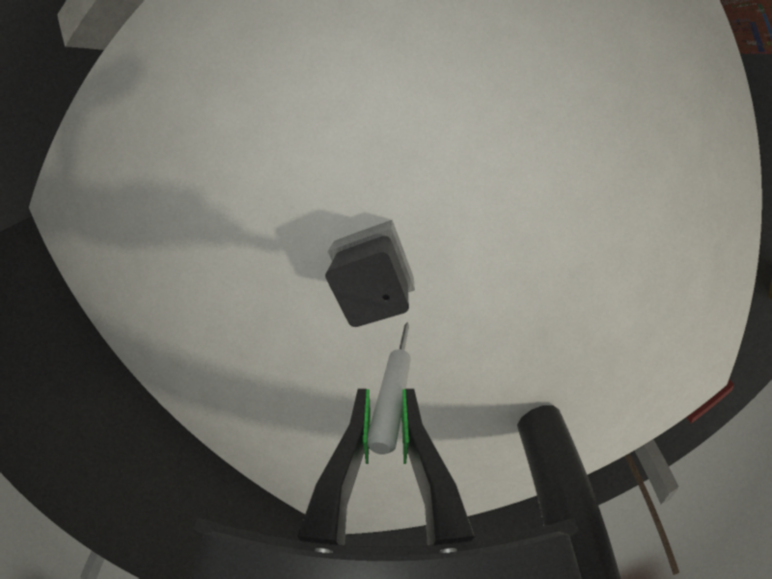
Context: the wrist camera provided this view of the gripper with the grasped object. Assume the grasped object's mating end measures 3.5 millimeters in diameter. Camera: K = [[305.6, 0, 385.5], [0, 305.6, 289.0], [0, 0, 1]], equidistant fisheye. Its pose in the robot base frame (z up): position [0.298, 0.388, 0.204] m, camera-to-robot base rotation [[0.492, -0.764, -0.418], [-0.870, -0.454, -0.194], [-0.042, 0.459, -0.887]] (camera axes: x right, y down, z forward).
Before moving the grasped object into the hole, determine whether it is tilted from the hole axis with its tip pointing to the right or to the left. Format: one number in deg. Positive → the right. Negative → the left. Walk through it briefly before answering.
Tip at [407, 322]
50 mm back along its center line: [397, 369]
If it were straight, that would be at [409, 374]
The difference has a component of 11.8 px to the left
At about 1.92 px/mm, that's 11.8 / 1.92 = 6.1 mm
Its back end leans asin(6.1 / 50) = 7° that way, so its tip points to the right
Answer: 7
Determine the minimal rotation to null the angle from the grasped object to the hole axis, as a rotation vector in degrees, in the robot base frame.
[8, 1, 0]
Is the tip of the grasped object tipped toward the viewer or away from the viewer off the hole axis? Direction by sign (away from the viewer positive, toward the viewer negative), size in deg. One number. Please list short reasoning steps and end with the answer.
Tip at [407, 322]
50 mm back along its center line: [397, 369]
If it were straight, that would be at [409, 374]
The difference has a component of 4.0 px toward the viewer
At about 1.39 px/mm, that's 4.0 / 1.39 = 2.9 mm
Its back end leans asin(2.9 / 50) = 3° that way, so its tip points away from the viewer
Answer: 3
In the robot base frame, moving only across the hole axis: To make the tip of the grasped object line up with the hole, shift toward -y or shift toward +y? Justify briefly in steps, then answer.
Move to the right ≈ -14.9 mm, along [0.49, -0.87, 0.00]
Move away from the viewer ≈ -10.0 mm, along [-0.87, -0.49, 0.00]
y: -14.9 × -0.87 + -10.0 × -0.49 = 17.9 mm
Answer: +y
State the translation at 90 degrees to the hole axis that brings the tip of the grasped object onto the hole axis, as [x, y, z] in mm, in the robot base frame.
[1.4, 17.9, 0.0]
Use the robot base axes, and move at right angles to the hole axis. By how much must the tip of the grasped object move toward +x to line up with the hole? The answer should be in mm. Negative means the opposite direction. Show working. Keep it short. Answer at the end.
Move to the right ≈ -14.9 mm, along [0.49, -0.87, 0.00]
Move away from the viewer ≈ -10.0 mm, along [-0.87, -0.49, 0.00]
x: -14.9 × 0.49 + -10.0 × -0.87 = 1.4 mm
Answer: 1.4
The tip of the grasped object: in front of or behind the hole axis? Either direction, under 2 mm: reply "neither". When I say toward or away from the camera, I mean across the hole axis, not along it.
Behind
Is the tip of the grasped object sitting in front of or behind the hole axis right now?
Behind
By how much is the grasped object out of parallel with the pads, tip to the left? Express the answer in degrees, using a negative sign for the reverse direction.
-9
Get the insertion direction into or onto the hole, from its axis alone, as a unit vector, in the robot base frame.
[0.00, 0.00, -1.00]
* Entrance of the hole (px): [385, 298]
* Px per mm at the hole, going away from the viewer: 1.3
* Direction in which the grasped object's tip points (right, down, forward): [0.16, -0.40, 0.90]
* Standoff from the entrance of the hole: 13.7 mm
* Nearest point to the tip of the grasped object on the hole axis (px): [384, 308]
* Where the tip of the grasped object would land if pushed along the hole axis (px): [407, 311]
